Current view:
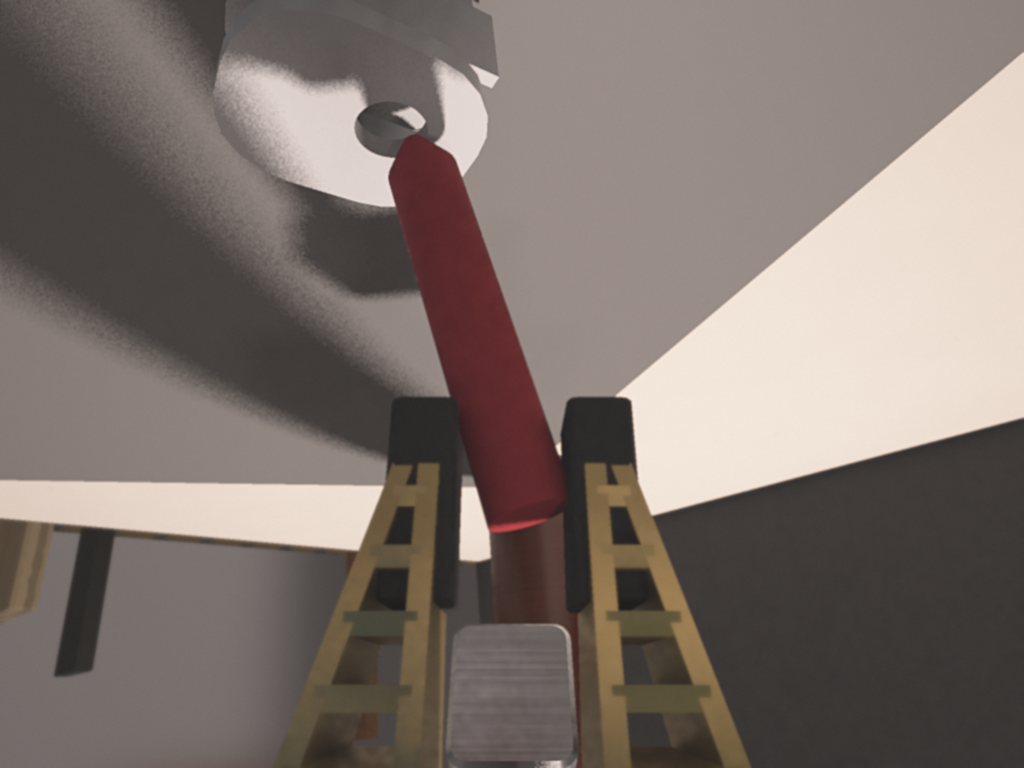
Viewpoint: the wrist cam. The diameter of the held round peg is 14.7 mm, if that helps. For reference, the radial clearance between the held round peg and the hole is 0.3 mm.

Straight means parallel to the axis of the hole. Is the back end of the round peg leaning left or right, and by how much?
Right, 11°
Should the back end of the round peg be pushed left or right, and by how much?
Left, 11°
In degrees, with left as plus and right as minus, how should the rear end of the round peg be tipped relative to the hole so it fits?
+11°
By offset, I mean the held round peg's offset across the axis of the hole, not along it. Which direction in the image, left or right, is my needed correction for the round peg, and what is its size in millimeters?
Left, 5 mm
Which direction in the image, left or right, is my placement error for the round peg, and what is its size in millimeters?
Right, 5 mm
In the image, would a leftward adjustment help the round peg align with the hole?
Yes
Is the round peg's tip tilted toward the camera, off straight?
No.
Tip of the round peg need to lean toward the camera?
Yes
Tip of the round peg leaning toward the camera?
No
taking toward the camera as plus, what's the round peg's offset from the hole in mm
-1 mm
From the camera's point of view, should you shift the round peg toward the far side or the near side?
The near side
